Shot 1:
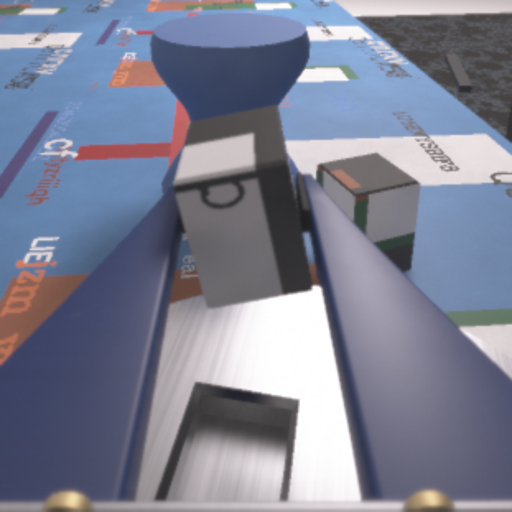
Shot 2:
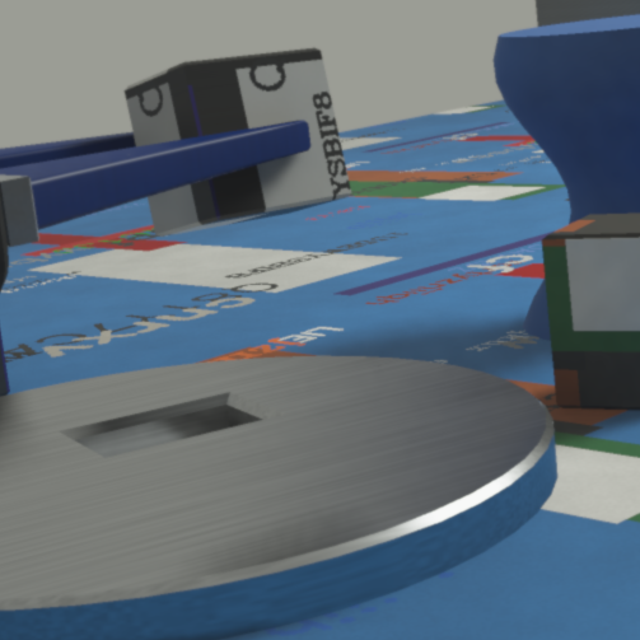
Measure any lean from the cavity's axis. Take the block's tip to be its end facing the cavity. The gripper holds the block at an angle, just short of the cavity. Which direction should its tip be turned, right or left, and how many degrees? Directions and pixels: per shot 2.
Left, 5 degrees
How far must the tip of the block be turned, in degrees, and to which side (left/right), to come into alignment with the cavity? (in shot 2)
5 degrees, left
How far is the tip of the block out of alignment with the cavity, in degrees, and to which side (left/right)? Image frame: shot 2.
5 degrees, right
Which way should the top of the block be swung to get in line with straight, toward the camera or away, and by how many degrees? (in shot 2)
Toward the camera, 10°
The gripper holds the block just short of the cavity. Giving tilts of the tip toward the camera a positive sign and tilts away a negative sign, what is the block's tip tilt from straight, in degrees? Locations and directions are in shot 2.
+10°
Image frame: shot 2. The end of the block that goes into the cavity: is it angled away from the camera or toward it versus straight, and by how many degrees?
Toward the camera, 10°
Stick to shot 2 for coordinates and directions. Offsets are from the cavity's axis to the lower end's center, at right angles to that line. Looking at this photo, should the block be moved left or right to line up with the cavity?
It should be moved left.
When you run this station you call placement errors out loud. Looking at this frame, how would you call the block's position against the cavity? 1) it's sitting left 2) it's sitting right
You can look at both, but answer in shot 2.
2
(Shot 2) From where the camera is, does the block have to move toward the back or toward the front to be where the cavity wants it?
front
